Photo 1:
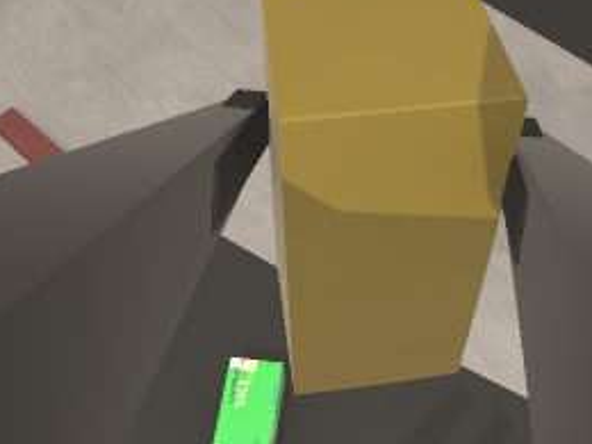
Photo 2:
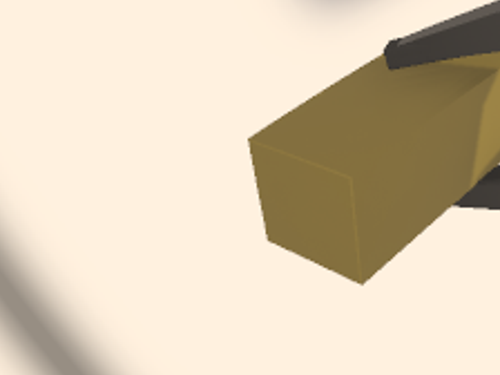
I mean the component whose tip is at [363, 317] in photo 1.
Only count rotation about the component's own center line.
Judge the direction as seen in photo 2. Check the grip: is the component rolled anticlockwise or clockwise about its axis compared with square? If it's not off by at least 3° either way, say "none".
clockwise
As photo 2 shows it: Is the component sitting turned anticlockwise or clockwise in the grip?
clockwise
